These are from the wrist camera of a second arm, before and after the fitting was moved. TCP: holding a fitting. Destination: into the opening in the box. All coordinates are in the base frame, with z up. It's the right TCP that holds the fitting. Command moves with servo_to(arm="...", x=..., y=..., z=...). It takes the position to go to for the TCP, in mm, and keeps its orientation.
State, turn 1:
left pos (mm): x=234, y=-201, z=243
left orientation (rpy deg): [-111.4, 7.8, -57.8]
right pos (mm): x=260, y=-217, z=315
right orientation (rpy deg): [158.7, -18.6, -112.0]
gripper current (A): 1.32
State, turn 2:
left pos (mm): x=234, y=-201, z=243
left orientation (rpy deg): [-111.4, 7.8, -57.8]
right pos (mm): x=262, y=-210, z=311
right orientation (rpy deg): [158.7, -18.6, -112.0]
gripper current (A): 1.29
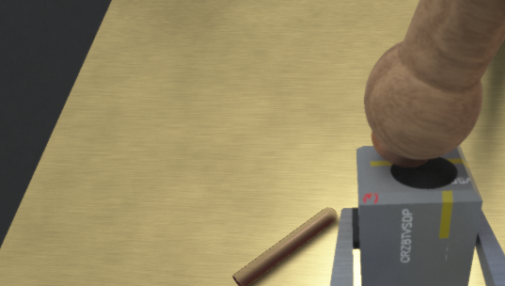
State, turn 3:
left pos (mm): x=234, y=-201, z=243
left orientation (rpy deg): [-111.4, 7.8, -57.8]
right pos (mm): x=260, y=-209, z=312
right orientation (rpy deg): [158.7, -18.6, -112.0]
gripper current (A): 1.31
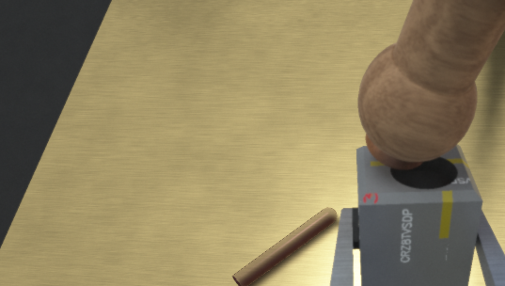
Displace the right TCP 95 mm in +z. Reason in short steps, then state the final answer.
Now at x=260, y=-209, z=312
Move by x=0, y=0, z=95
x: 260 + 0 = 260
y: -209 + 0 = -209
z: 312 + 95 = 407
Answer: servo_to(arm="right", x=260, y=-209, z=407)
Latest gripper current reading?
1.31 A
